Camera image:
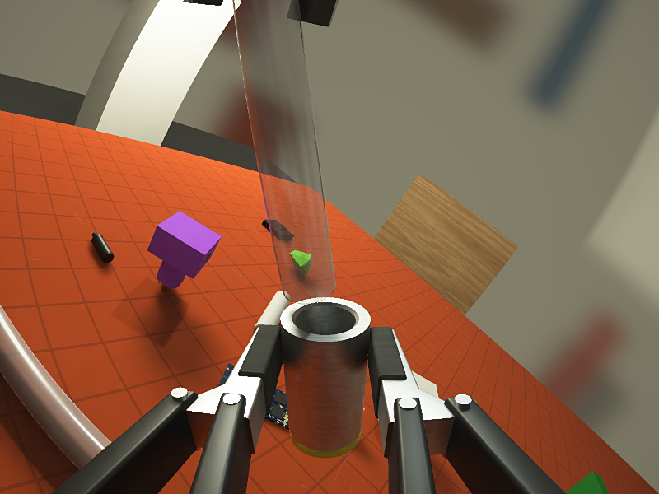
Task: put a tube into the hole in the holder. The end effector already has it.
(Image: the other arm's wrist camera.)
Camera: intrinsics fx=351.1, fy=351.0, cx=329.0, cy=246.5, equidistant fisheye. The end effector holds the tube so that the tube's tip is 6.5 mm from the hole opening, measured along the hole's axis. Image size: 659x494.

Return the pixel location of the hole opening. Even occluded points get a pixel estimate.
(325, 317)

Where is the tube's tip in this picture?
(309, 290)

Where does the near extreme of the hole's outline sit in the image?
(326, 333)

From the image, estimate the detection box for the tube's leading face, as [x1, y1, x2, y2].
[286, 277, 333, 304]

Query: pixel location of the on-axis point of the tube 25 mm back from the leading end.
(299, 232)

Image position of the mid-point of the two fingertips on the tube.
(257, 11)

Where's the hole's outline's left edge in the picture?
(295, 317)

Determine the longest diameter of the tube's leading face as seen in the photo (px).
47

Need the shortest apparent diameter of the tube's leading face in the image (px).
25

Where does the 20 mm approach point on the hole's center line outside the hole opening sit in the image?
(325, 267)

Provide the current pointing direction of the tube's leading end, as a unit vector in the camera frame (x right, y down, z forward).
[0.12, 0.89, 0.43]

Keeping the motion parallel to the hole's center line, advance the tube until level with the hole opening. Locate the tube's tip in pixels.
(309, 305)

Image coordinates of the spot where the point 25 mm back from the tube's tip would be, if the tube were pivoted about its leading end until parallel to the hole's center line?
(308, 228)

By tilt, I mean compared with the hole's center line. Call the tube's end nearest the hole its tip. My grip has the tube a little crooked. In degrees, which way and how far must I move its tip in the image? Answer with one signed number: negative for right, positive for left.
7°

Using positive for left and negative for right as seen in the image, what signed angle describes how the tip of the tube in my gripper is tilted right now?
-7°

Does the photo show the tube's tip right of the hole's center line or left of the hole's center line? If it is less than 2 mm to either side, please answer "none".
left

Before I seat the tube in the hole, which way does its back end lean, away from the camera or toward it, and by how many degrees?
Toward the camera, by 8 degrees.

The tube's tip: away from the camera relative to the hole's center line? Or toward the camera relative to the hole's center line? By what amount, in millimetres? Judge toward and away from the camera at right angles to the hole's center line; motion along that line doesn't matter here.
9.9 mm away

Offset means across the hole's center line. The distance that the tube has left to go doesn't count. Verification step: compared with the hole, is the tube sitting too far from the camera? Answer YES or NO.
YES
